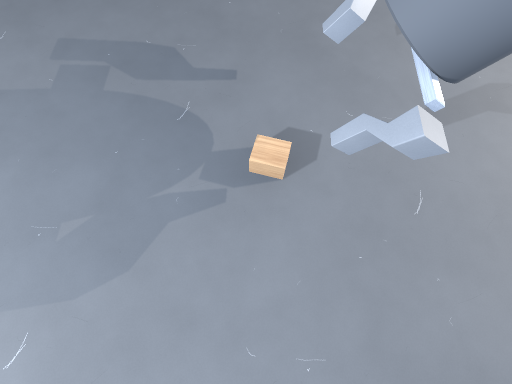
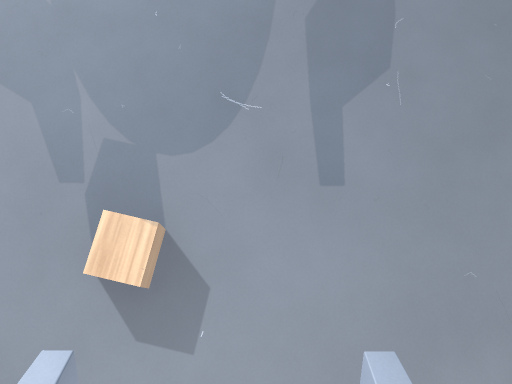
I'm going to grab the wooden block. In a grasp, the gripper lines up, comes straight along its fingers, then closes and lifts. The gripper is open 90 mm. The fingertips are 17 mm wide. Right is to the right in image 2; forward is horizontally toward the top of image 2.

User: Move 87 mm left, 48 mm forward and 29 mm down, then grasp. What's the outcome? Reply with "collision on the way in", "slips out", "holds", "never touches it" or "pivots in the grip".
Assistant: collision on the way in

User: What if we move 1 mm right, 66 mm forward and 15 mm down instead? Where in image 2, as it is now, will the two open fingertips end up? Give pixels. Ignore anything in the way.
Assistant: (109, 183) and (343, 185)

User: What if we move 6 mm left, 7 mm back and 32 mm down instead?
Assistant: (89, 379) and (325, 379)

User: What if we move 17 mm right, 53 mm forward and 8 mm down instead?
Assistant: (145, 210) and (393, 213)
